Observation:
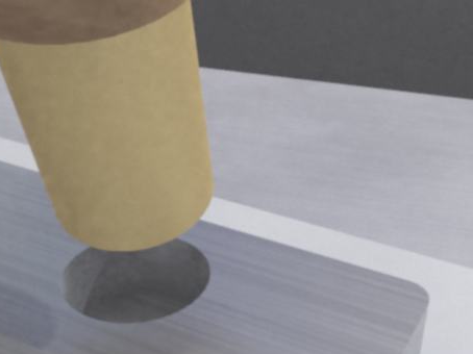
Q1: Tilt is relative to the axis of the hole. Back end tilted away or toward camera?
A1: toward
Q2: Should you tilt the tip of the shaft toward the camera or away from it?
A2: toward
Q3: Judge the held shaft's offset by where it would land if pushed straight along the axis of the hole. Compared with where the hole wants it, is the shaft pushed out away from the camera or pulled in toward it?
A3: Pulled in
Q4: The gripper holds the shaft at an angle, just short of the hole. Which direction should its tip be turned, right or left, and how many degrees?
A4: Left, 6 degrees
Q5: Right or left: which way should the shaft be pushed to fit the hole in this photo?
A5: It should be pushed to the left.
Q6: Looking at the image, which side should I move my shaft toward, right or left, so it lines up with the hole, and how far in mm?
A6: Left, 1.5 mm
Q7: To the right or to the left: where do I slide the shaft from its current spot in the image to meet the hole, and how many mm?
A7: To the left, 1.5 mm
